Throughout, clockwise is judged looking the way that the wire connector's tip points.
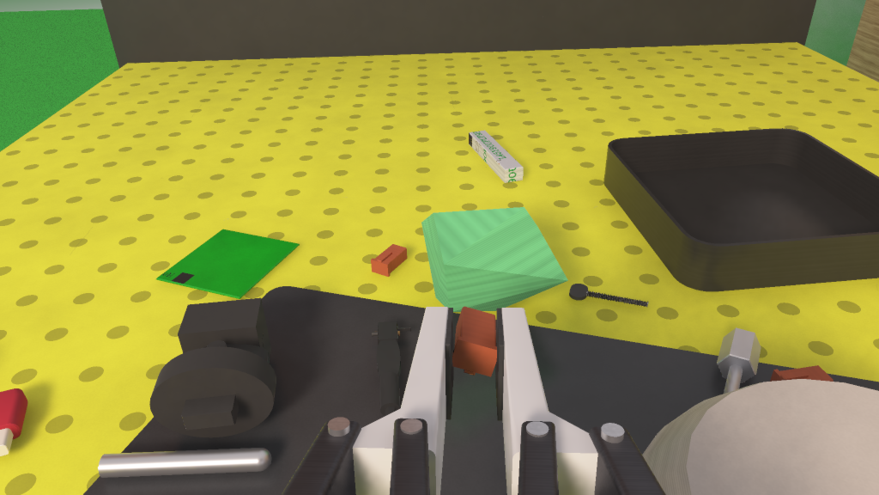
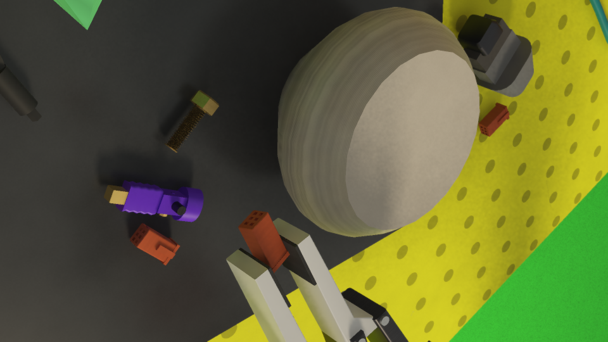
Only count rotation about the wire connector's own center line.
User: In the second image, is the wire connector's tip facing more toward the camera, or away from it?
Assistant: Toward
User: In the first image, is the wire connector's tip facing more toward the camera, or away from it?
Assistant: Away
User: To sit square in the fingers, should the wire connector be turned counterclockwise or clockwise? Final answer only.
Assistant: Counterclockwise
